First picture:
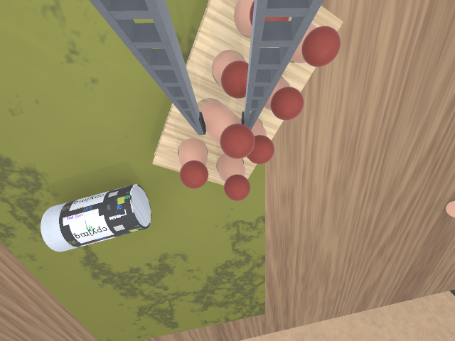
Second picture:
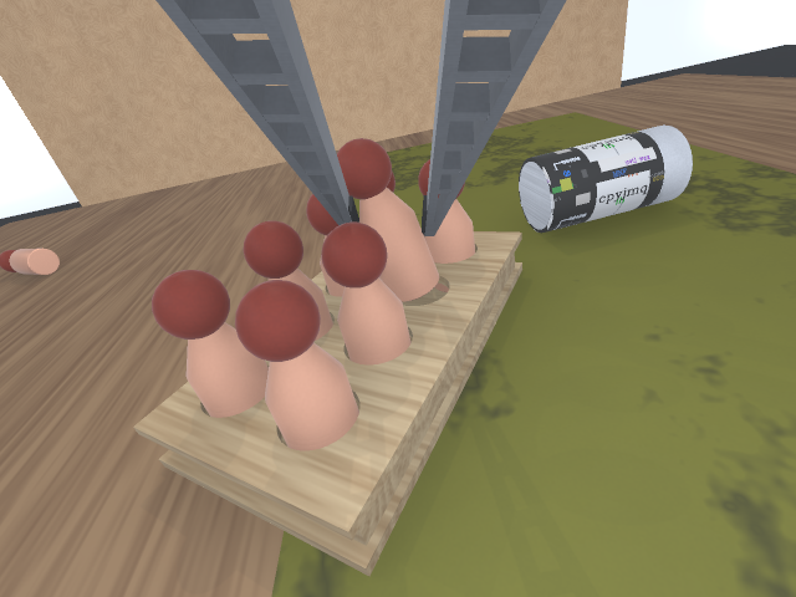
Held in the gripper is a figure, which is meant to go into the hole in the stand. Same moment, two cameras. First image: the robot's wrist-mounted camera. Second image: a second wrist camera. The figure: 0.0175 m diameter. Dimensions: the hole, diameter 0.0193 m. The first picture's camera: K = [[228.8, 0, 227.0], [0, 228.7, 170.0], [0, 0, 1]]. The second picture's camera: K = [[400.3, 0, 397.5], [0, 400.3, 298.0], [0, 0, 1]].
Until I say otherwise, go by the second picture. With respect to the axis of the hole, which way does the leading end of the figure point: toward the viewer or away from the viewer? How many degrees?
0 degrees
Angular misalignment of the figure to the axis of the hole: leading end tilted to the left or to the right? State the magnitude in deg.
11 degrees right
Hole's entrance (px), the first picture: [209, 114]
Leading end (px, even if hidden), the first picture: [212, 115]
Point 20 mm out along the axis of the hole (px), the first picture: [212, 127]
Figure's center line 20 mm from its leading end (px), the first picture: [223, 126]
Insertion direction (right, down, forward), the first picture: [-0.15, -0.54, 0.83]
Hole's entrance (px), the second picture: [419, 289]
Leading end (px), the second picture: [413, 285]
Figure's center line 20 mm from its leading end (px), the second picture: [389, 231]
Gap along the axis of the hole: 2 mm
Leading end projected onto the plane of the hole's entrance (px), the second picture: [414, 290]
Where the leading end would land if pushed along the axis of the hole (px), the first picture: [212, 114]
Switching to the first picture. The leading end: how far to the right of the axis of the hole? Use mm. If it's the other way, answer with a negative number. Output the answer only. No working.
2
